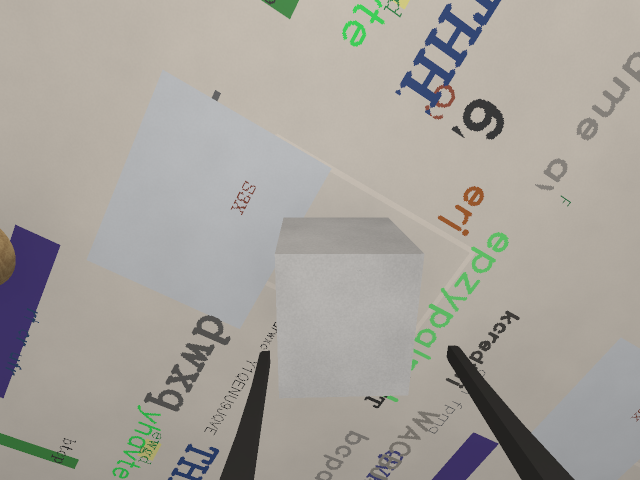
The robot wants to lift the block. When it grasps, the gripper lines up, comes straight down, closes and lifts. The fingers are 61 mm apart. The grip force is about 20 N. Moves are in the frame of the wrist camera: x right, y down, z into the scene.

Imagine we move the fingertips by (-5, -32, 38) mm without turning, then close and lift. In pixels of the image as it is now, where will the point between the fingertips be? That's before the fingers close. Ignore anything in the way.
(339, 254)

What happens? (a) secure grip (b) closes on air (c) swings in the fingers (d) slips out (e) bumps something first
a

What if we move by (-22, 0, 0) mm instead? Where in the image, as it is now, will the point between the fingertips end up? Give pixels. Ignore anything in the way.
(295, 353)

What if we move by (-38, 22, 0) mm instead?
(249, 417)

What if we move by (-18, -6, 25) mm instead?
(309, 317)

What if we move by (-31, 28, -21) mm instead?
(257, 477)
